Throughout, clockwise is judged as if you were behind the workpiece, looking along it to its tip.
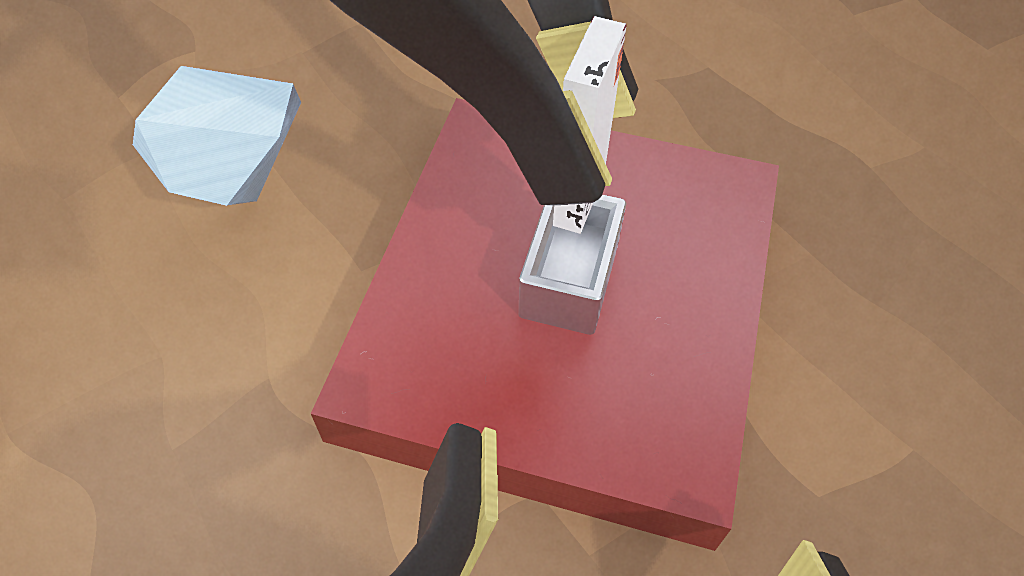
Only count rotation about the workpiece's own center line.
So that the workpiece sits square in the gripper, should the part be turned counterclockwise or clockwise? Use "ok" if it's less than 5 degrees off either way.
ok
